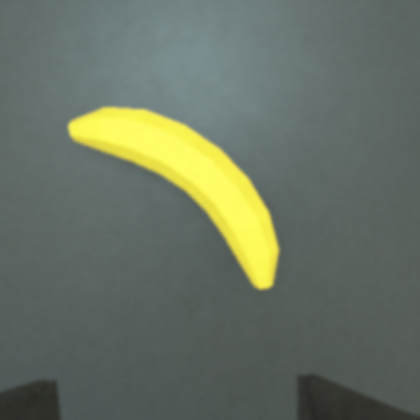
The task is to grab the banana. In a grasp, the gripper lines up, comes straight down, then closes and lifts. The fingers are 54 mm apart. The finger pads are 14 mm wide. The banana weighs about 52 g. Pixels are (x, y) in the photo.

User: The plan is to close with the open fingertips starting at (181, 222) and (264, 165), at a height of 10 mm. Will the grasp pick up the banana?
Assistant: Yes.
